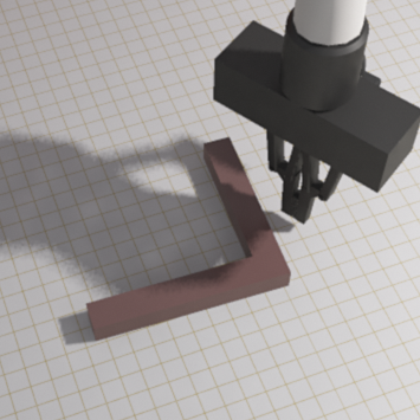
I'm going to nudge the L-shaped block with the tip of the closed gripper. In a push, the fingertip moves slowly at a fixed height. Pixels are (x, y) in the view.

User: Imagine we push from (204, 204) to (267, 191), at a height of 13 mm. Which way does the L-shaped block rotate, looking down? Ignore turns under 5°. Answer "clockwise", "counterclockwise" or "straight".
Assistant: clockwise
